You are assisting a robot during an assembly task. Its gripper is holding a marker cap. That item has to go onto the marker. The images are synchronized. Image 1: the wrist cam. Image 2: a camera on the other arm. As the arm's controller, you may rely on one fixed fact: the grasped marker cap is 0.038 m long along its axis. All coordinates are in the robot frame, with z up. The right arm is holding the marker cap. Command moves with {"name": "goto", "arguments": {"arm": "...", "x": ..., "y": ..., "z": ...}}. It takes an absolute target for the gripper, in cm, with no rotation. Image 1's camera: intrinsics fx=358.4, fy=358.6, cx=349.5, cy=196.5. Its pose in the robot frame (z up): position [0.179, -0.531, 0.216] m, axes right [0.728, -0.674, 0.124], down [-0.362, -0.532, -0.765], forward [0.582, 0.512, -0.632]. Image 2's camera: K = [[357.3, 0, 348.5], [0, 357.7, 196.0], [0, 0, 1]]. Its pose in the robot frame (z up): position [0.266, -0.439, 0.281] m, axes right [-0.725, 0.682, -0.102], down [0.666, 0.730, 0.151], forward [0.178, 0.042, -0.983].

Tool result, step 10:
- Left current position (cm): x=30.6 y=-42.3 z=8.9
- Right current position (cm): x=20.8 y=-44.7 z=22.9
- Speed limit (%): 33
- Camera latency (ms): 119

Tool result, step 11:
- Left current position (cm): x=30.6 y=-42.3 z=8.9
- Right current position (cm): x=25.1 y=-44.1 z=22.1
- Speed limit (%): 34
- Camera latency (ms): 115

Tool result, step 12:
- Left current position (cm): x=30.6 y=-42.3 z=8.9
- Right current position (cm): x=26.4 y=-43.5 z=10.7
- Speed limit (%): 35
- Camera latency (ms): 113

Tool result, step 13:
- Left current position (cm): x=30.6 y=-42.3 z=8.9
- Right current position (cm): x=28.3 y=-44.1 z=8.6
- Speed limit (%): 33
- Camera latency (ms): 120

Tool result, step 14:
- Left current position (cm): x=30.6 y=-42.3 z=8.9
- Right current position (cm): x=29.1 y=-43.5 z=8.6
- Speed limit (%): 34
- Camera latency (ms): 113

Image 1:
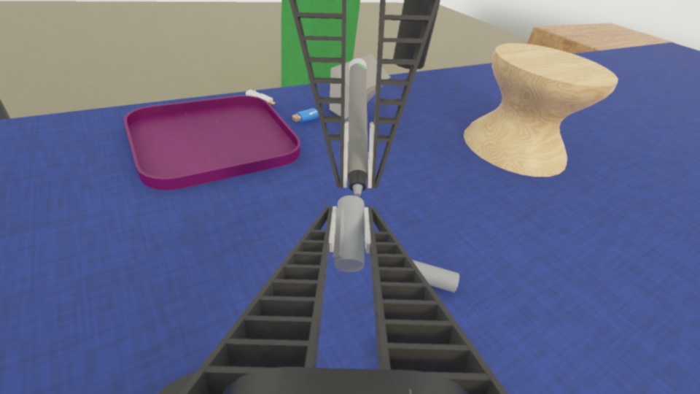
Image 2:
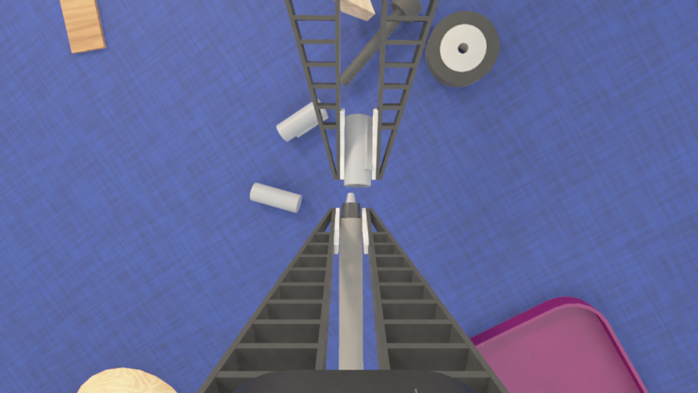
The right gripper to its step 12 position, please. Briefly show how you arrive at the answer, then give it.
Now at x=29.1 y=-43.5 z=8.6
Move by x=-2.7 y=0.0 z=2.1
x: 29.1 - 2.7 = 26.4
y: -43.5 + 0.0 = -43.5
z: 8.6 + 2.1 = 10.7
Final answer: {"name": "goto", "arguments": {"arm": "right", "x": 26.4, "y": -43.5, "z": 10.7}}
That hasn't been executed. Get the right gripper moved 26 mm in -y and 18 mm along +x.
{"name": "goto", "arguments": {"arm": "right", "x": 30.9, "y": -46.1, "z": 8.6}}
